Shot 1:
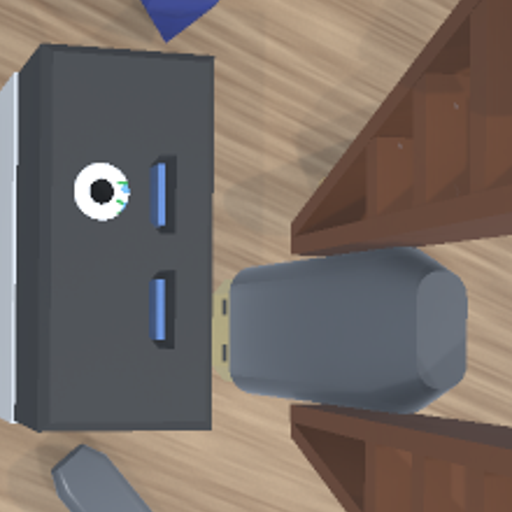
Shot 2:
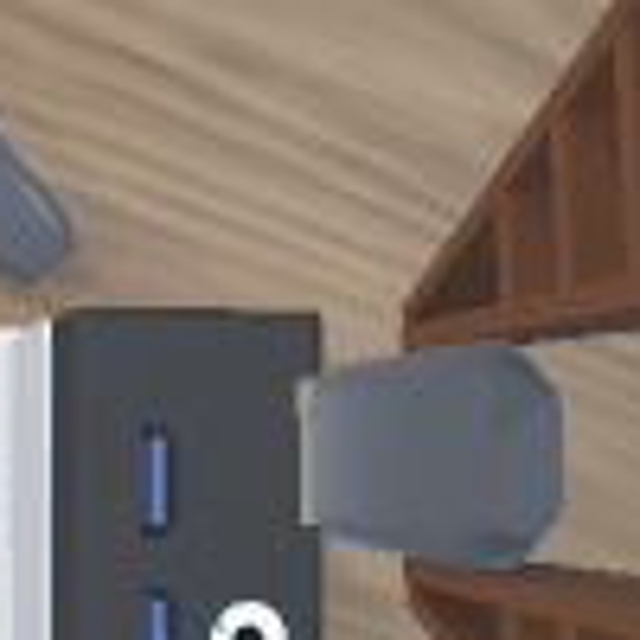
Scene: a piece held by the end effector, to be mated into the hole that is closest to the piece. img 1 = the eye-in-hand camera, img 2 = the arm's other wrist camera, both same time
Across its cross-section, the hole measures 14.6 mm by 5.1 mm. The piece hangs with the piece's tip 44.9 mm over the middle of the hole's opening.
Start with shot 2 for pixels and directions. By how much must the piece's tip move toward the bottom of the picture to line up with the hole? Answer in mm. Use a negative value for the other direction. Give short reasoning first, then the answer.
Leading end at (320, 451), hole at (160, 481)
Gap along the axis ≈ 44.9 mm
Pushed straight in, it lands at (205, 450)
Its miss has a component of 30.4 px toward the top of the picture
Scale that way ≈ 7.75 px/mm
Offset = 30.4 / 7.75 = 3.9 mm
Final answer: 3.9
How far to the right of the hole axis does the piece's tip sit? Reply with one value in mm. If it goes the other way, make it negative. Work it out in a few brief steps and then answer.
Leading end at (320, 451), hole at (160, 481)
Gap along the axis ≈ 44.9 mm
Pushed straight in, it lands at (205, 450)
Its miss has a component of 45.7 px to the right
Scale that way ≈ 7.52 px/mm
Offset = 45.7 / 7.52 = 6.1 mm
Final answer: 6.1
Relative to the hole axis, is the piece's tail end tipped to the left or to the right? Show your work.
Leading end at (320, 451)
30 mm back along its center line: (432, 453)
If it were straight, that would be at (444, 452)
The difference has a component of 12.0 px to the left
At about 11.44 px/mm, that's 12.0 / 11.44 = 1.0 mm
Its tail end leans asin(1.0 / 30) = 2° that way, so its leading end points to the right
Final answer: Left
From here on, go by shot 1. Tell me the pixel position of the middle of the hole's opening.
(162, 309)
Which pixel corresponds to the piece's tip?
(226, 330)
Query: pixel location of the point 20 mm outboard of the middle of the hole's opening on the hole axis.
(202, 307)
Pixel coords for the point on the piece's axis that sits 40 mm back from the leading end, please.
(395, 330)
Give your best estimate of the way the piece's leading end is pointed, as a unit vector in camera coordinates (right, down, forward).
[-0.25, 0.00, 0.97]
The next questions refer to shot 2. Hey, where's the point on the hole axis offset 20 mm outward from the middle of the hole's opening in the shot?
(199, 485)
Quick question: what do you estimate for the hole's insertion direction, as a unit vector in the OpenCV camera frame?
[-0.16, 0.00, 0.99]
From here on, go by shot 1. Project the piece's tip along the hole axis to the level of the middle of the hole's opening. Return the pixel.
(130, 330)
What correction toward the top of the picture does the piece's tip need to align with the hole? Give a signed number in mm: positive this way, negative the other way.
3.6
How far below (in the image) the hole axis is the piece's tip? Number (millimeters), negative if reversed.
3.6
